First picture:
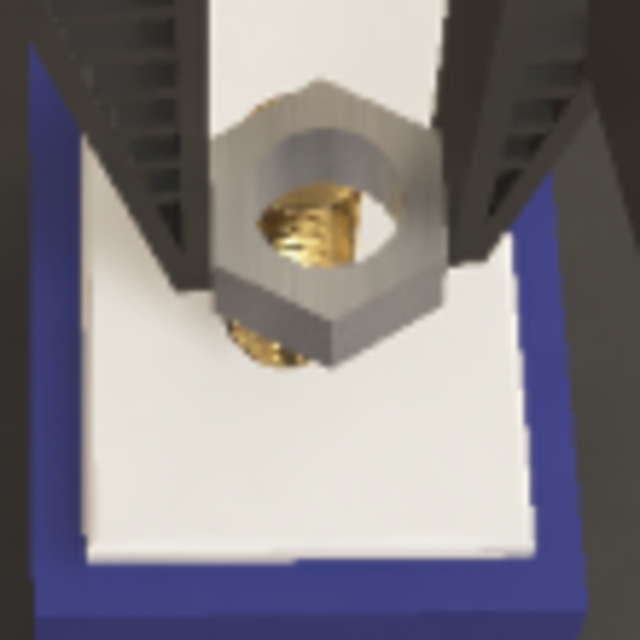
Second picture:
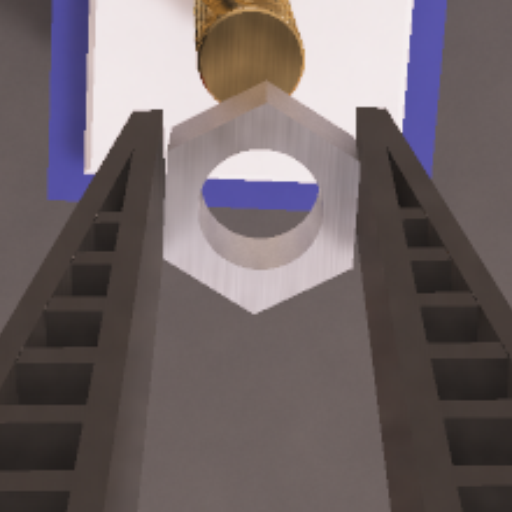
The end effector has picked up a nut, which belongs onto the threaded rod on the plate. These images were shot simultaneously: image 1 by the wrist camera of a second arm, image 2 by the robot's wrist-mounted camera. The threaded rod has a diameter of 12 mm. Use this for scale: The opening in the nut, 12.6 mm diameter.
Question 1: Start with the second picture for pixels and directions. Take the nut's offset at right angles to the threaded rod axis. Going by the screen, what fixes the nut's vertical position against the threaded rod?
Bring it higher
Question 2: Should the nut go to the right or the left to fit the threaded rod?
It should go to the left.
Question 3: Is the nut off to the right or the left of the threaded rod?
It's off to the right.
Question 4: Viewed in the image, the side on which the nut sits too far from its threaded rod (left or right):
Right
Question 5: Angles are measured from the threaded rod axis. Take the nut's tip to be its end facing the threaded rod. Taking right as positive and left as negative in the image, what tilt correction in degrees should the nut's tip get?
-2°
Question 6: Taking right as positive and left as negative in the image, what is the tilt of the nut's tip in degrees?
2°
